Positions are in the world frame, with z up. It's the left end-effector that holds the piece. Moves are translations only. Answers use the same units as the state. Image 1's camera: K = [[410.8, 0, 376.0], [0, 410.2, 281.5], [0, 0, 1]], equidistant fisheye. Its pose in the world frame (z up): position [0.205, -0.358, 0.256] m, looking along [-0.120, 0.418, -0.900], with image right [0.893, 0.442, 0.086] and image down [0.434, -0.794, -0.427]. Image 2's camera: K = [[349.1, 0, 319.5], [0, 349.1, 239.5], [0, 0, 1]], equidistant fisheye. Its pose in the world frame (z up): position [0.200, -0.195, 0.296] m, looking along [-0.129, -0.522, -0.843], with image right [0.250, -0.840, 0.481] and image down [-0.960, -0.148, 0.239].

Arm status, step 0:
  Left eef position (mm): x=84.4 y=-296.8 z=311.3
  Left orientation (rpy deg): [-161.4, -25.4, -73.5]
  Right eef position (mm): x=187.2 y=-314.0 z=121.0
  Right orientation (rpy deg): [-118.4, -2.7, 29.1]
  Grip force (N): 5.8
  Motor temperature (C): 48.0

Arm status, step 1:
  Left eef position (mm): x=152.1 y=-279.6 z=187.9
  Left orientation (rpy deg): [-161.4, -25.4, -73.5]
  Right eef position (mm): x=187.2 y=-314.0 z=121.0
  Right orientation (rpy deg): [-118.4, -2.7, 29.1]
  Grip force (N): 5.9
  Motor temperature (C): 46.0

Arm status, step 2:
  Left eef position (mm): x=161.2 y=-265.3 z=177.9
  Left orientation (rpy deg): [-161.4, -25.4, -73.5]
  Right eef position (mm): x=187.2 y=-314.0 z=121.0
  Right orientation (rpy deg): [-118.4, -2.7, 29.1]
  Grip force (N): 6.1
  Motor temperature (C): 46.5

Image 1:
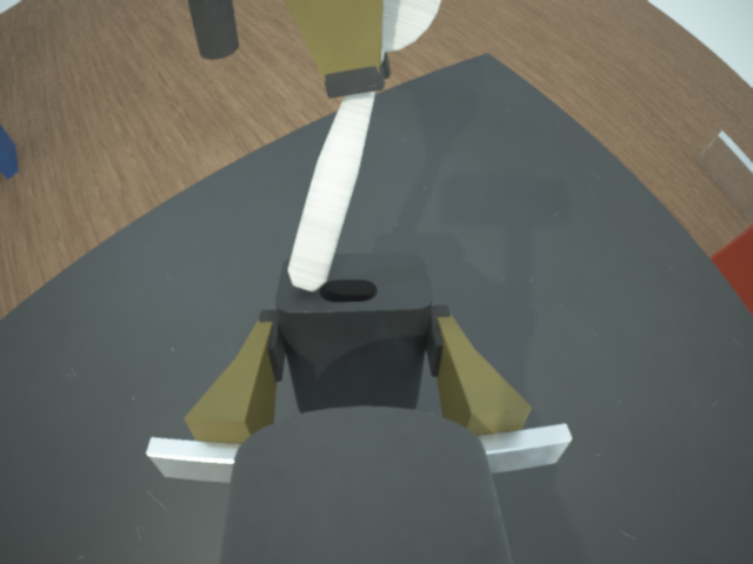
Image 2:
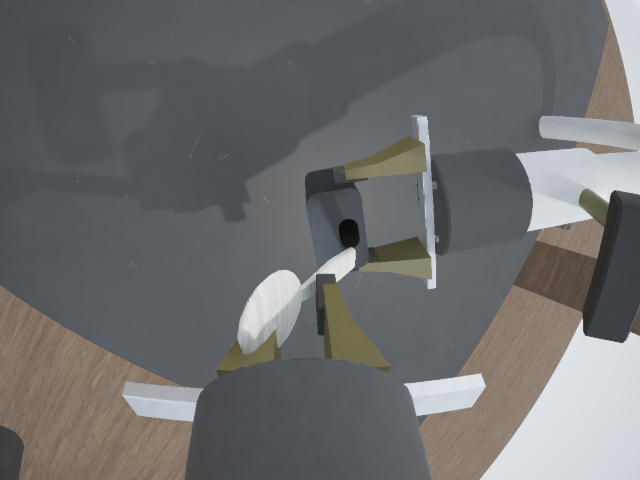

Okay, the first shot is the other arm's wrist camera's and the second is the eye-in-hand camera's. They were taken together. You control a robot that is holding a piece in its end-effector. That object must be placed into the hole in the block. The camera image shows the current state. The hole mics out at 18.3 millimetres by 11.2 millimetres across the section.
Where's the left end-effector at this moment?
x=161.2 y=-265.3 z=177.9
